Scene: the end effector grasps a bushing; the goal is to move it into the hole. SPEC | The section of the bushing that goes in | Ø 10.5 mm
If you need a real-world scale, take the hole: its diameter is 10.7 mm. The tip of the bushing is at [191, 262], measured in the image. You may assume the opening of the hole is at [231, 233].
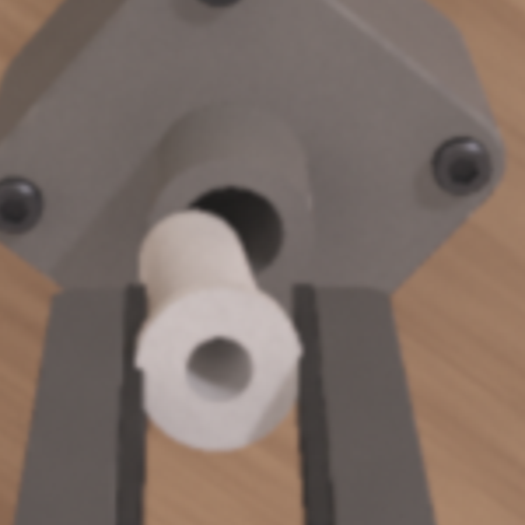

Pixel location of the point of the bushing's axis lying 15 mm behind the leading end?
[205, 316]

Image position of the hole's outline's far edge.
[231, 280]

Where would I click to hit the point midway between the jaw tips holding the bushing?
[220, 315]

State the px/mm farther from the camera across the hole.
8.8

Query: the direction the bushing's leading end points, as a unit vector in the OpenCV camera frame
[-0.05, -0.10, 0.99]

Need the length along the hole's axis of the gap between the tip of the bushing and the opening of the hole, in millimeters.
1.3

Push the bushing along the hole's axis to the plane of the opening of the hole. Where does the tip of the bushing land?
[191, 255]

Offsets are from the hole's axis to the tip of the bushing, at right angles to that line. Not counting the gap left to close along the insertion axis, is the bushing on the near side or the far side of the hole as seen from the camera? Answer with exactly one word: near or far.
far

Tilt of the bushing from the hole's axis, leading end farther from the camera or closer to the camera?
Farther

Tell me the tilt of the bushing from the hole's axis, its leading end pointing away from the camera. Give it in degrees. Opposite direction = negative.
+12

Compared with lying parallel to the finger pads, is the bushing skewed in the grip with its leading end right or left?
Left

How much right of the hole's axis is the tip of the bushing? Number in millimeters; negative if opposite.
-4.1

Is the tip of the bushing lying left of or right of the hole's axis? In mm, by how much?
4.1 mm left
